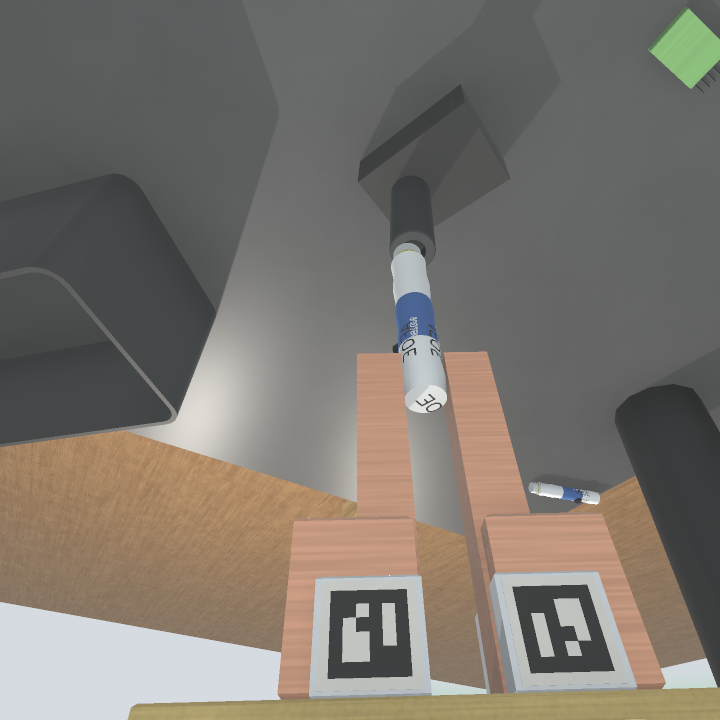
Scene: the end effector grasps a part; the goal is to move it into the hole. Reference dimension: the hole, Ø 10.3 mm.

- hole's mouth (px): (412, 251)
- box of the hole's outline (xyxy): [399, 239, 426, 263]
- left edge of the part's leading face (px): (393, 255)
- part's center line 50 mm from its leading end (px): (420, 361)
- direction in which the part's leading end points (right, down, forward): [-0.02, -0.72, 0.70]
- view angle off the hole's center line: 33°
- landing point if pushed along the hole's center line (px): (406, 218)
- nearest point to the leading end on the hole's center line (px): (414, 288)
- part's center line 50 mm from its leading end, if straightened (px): (409, 362)

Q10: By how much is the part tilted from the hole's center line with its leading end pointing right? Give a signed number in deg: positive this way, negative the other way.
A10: -3

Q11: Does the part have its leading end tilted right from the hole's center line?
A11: no

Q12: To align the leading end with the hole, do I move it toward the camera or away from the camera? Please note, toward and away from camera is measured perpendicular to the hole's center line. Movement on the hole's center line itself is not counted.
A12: away

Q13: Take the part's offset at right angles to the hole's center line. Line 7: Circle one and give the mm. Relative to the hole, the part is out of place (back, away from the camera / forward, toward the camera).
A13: Forward, toward the camera, 14.1 mm

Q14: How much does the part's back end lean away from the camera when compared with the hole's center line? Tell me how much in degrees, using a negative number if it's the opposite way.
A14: 0
